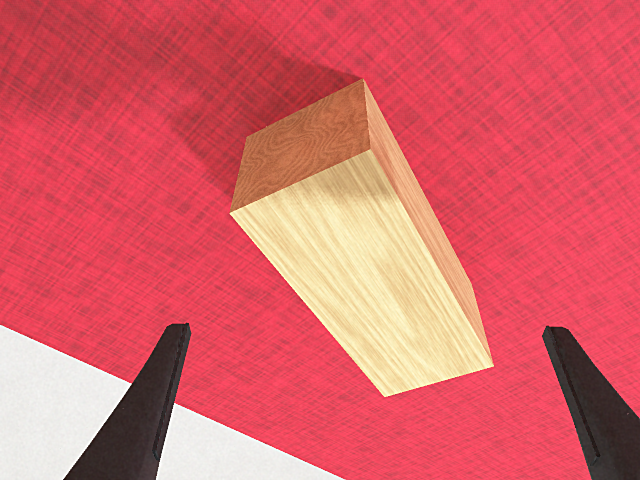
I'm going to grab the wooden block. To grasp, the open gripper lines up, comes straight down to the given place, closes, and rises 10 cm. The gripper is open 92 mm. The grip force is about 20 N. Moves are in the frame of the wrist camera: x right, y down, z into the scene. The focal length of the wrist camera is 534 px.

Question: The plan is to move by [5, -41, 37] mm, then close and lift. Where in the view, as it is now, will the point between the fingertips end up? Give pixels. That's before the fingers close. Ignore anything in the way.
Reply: [370, 185]

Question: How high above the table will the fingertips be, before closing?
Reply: 41 mm

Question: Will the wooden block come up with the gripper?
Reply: No

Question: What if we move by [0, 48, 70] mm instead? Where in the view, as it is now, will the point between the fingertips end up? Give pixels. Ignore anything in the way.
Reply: [350, 421]

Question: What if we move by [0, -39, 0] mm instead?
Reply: [366, 180]

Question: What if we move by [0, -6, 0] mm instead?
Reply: [366, 307]

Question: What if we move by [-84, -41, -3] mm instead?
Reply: [37, 172]

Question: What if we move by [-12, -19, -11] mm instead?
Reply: [318, 256]

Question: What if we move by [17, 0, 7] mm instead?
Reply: [426, 324]
